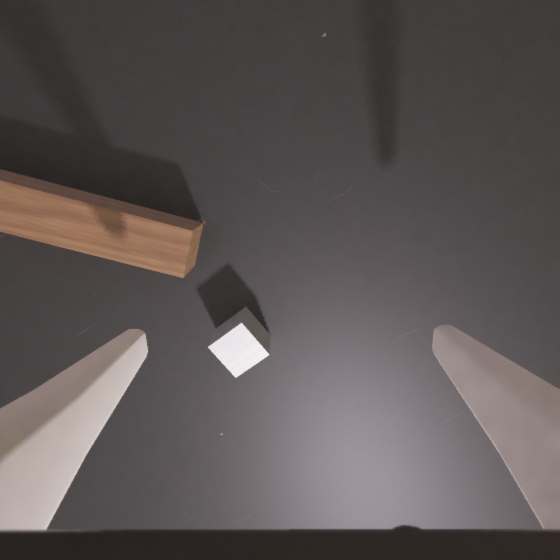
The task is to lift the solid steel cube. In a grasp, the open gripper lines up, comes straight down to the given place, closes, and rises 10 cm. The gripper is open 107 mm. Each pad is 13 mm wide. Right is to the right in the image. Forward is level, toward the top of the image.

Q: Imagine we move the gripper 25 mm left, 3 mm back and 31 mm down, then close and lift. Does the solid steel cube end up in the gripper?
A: No

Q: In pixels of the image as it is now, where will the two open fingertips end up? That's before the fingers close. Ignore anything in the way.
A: [117, 317] and [352, 314]

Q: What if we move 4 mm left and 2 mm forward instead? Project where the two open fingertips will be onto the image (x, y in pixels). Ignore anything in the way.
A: [134, 338] and [421, 335]

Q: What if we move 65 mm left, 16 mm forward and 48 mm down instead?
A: [47, 266] and [265, 262]

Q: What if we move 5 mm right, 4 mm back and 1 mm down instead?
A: [163, 350] and [445, 347]

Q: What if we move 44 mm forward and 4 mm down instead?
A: [137, 223] and [444, 217]

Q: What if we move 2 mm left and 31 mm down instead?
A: [166, 311] and [403, 308]

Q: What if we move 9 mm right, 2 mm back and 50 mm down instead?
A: [199, 299] and [411, 296]

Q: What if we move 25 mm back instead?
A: [153, 399] and [424, 396]

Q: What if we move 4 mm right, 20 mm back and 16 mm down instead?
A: [173, 367] and [421, 365]
